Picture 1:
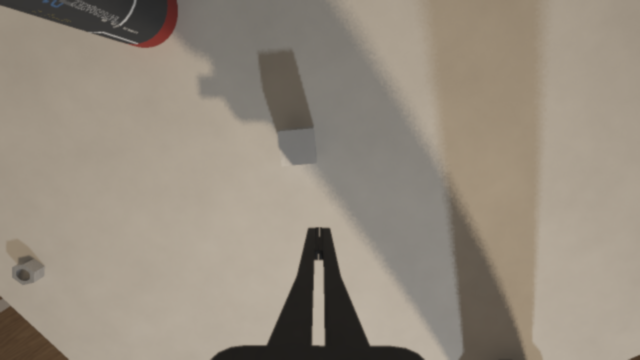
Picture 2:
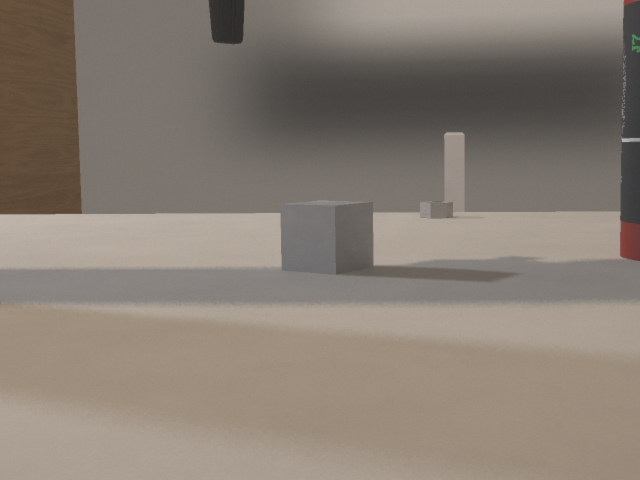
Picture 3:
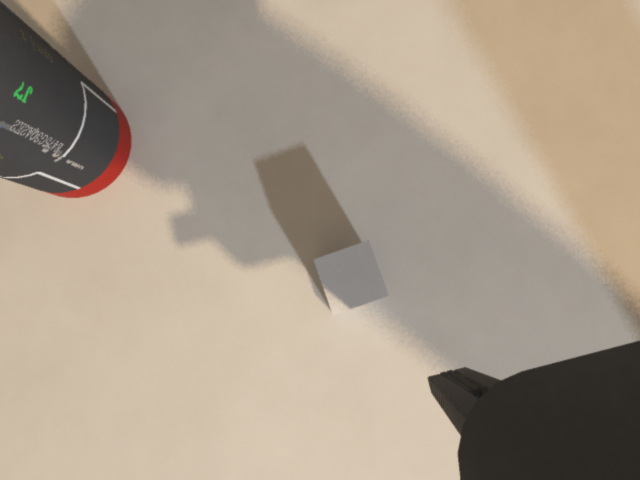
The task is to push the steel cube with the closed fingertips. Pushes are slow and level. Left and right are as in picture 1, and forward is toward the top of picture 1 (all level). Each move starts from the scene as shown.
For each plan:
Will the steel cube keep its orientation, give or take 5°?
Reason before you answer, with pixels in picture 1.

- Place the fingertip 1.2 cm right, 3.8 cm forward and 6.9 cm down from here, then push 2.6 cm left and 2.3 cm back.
Center of mass: (298, 145)
Path: (335, 144) to (301, 174)
Looking along the push, its line passes 1.8 cm left of the center of mass.
Pushing on the left turns it clockwise.
Answer: No

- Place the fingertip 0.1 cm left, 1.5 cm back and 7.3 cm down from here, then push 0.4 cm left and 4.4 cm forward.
Center of mass: (298, 145)
Path: (318, 209) to (313, 156)
Looking along the push, its line passes 1.1 cm right of the center of mass.
Pushing on the right turns it counterclockwise.
Answer: No

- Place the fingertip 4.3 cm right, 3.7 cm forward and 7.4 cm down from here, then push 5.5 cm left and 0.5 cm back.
Center of mass: (298, 145)
Path: (375, 144) to (304, 151)
Looking along the push, its line passes 0.5 cm left of the center of mass.
Pushing on the left turns it clockwise.
Answer: No

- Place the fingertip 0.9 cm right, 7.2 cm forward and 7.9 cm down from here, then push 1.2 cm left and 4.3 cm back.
Center of mass: (298, 145)
Path: (330, 98) to (315, 154)
Looking along the push, its line passes 1.5 cm left of the center of mass.
Pushing on the left turns it clockwise.
Answer: No

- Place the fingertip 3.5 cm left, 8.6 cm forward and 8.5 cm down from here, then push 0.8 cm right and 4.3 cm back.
Center of mass: (298, 145)
Path: (273, 79) to (285, 136)
Looking along the push, its line passes 1.0 cm right of the center of mass.
Pushing on the right turns it counterclockwise.
Answer: No

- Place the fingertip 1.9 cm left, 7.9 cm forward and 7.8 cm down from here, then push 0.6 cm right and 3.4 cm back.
Center of mass: (298, 145)
Path: (293, 88) to (302, 133)
Looking along the push, its line passes 0.5 cm left of the center of mass.
Pushing on the left turns it clockwise.
Answer: No

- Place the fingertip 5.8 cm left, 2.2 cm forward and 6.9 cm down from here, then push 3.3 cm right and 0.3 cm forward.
Center of mass: (298, 145)
Path: (244, 166) to (286, 162)
Looking along the push, its line passes 1.2 cm right of the center of mass.
Pushing on the right turns it counterclockwise.
Answer: No
